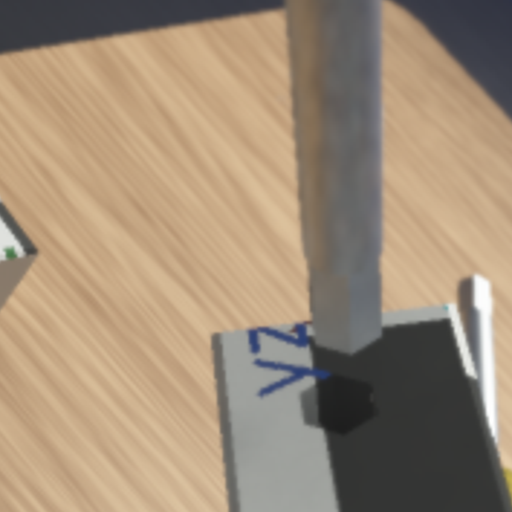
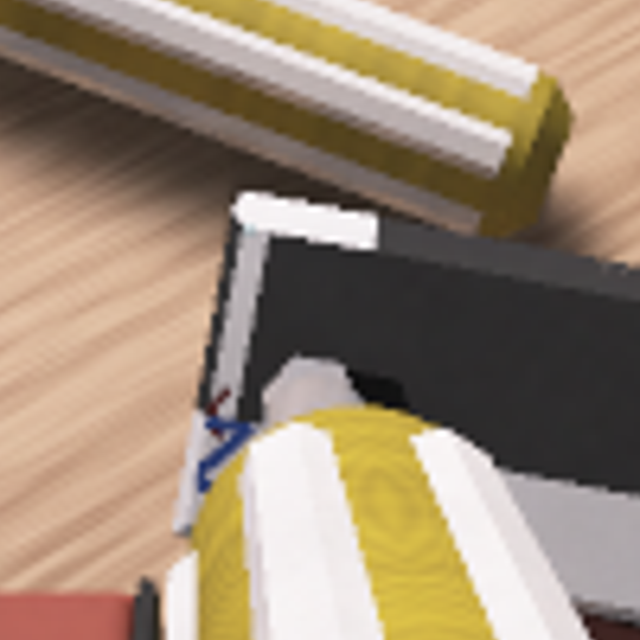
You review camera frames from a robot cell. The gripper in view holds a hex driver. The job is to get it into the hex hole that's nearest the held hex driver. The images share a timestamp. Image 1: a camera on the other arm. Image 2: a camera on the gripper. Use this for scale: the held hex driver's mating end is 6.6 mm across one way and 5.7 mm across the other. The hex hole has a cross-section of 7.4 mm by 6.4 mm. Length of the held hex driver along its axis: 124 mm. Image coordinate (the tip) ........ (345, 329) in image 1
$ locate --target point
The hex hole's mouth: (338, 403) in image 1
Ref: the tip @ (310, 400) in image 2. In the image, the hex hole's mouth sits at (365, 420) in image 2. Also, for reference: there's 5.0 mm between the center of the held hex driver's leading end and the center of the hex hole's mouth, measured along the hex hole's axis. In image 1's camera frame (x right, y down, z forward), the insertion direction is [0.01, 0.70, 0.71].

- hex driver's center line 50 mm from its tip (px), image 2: (348, 553)
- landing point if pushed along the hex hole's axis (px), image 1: (348, 369)
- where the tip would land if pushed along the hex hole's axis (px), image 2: (313, 390)
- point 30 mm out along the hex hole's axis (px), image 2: (355, 498)

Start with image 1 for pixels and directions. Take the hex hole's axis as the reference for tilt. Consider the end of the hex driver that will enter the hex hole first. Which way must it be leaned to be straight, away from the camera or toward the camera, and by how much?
Toward the camera, 4°

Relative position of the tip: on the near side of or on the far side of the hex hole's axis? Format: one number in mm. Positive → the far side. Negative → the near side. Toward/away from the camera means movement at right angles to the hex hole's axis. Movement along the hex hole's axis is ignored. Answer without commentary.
4.0

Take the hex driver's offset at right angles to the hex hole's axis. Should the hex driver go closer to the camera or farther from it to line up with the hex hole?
Closer
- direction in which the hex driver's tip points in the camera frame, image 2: [-0.07, -0.02, 1.00]
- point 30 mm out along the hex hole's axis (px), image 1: (319, 115)

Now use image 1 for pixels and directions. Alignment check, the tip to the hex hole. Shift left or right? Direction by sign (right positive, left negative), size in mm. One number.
-1.0

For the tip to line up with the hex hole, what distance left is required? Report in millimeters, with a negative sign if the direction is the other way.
1.0

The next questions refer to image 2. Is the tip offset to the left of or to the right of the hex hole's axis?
left

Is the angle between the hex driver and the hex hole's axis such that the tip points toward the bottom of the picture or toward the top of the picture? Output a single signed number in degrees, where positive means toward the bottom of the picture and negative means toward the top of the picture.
-1
